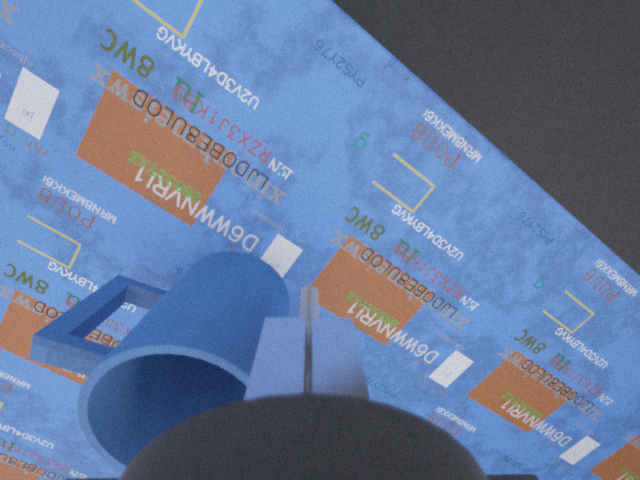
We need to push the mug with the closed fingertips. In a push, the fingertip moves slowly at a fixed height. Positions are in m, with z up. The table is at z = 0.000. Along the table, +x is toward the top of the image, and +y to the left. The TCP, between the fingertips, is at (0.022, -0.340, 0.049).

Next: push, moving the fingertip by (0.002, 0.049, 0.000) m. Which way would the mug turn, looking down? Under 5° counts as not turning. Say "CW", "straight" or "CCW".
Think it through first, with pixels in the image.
The push goes from (309, 303) to (201, 300).
In the image, it goes mostly left.
The center of mass is at (205, 335). Projected to the push's height, it's at (197, 350).
The push's line passes above the center of mass.
Pushing left, above the center of mass, turns it counterclockwise.
Answer: CCW
